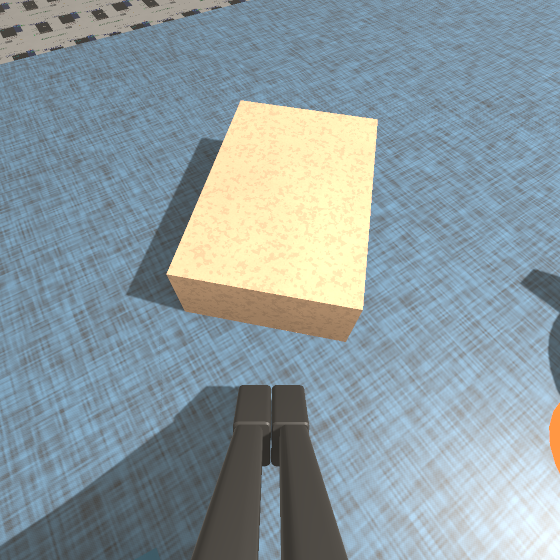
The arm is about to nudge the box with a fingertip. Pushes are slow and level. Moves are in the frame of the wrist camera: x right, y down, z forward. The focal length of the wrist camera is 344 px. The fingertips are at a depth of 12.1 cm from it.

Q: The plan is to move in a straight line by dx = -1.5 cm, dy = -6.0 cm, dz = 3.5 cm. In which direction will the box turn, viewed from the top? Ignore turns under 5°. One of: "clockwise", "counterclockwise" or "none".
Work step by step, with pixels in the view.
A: The push goes from [271, 404] to [239, 245].
In the view, it goes mostly up.
The center of mass is at [287, 208]. Projected to the push's height, it's at [287, 214].
The push's line passes left of the center of mass.
Pushing up, left of the center of mass, turns it clockwise.
Answer: clockwise
